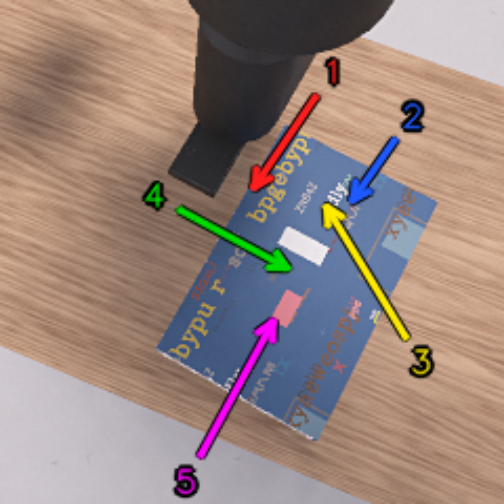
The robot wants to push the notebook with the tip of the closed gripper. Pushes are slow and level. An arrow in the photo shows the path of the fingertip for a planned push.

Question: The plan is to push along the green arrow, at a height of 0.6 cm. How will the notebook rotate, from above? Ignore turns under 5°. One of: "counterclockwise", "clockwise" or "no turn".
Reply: no turn
